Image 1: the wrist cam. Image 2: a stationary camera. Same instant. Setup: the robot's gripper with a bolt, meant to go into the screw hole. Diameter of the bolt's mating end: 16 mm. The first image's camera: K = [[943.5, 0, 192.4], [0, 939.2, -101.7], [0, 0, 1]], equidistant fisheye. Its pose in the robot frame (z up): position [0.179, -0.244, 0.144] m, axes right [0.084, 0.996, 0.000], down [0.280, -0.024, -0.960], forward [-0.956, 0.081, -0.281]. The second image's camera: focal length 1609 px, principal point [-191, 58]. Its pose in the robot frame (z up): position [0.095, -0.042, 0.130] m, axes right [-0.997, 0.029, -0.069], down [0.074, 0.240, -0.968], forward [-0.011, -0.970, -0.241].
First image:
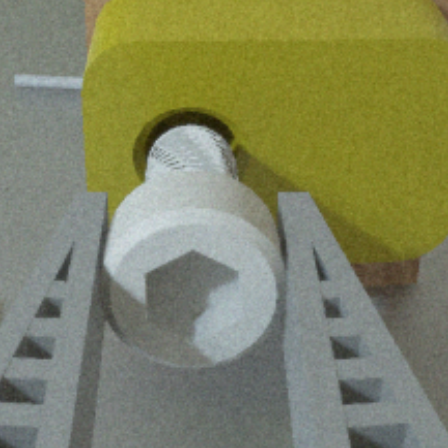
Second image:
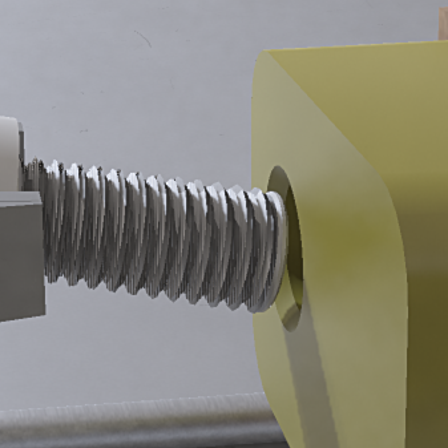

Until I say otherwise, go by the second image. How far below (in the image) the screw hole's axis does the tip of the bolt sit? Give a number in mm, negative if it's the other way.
0.5

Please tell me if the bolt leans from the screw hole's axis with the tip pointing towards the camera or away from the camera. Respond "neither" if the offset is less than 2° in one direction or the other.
away

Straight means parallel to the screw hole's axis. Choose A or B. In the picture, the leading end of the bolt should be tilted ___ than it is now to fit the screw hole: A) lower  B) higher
B
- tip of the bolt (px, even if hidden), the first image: [191, 164]
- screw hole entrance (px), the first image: [191, 157]
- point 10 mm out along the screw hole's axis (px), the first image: [190, 188]
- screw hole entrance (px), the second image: [283, 248]
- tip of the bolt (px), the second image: [270, 252]
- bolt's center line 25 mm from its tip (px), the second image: [74, 224]
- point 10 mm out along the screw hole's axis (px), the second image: [203, 251]
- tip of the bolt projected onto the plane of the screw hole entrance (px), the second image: [283, 251]
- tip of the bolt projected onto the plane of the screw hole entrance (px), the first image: [191, 159]
